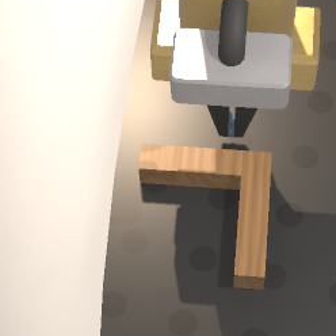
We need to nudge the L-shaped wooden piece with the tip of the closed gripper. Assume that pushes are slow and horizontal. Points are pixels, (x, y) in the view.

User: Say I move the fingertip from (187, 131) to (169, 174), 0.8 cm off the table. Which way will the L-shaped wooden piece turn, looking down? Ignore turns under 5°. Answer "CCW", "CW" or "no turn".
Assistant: CCW

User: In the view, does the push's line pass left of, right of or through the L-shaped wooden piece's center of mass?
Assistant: Left of it

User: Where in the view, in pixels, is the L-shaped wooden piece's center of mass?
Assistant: (226, 196)

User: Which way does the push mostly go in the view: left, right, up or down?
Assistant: down
